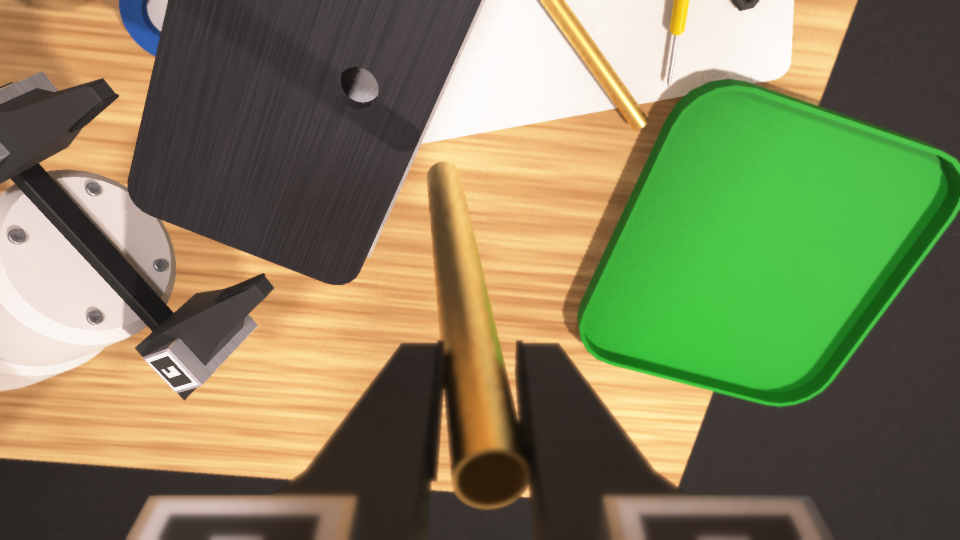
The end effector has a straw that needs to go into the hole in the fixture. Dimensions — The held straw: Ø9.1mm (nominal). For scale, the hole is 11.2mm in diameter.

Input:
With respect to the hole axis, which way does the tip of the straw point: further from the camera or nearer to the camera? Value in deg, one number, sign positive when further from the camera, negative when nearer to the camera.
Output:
6

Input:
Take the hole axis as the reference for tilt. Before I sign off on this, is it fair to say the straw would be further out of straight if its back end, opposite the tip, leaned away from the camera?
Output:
No

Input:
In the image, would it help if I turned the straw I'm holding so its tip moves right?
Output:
Yes

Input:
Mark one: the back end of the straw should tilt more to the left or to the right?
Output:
left

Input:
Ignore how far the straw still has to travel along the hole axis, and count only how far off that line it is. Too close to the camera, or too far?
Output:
Too far.
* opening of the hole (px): (357, 88)
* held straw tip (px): (443, 178)
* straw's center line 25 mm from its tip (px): (449, 211)
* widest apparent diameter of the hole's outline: 44 px
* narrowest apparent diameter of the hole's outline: 40 px
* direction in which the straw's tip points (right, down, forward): [-0.10, -0.43, 0.90]
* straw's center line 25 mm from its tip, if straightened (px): (438, 219)
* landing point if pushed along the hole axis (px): (446, 159)
